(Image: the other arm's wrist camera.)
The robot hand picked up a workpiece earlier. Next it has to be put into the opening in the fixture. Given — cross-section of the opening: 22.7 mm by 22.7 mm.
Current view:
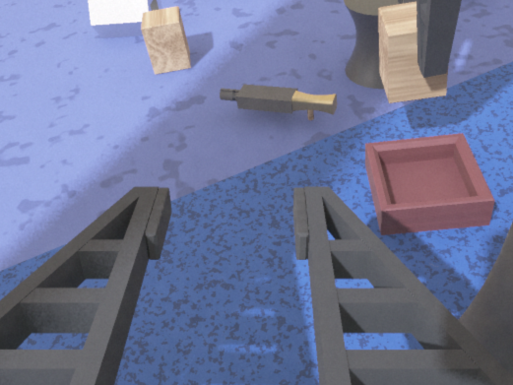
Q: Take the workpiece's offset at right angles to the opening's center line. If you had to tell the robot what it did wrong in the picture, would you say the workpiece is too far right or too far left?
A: I'd say it's too far left.
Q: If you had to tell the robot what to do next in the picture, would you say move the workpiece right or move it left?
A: I'd say move it right.
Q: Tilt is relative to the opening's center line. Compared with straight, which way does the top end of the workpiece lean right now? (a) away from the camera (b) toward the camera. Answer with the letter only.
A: b
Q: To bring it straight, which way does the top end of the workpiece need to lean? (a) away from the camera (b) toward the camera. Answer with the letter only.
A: a
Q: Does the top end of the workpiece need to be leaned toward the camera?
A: No
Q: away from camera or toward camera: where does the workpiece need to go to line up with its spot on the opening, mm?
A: toward camera, 18.6 mm
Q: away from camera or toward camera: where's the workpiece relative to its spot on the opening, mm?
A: away from camera, 18.6 mm
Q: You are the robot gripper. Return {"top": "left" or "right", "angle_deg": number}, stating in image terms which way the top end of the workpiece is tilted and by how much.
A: {"top": "left", "angle_deg": 2}
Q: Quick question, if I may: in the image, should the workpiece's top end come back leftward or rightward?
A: It should come back 2° rightward.
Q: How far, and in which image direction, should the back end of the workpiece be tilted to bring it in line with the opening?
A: 2° to the right
